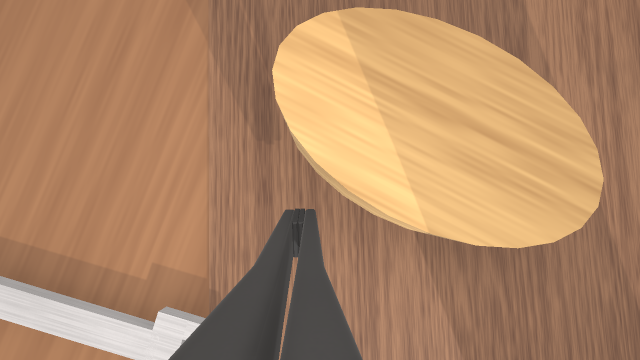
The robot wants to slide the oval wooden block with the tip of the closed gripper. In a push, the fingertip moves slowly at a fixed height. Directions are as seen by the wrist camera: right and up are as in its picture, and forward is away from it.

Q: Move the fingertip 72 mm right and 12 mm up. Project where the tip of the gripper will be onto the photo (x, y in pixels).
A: (463, 196)

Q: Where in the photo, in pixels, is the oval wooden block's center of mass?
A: (420, 135)

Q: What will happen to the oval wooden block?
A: It slides, and turns counterclockwise by about 25° (seen from above).
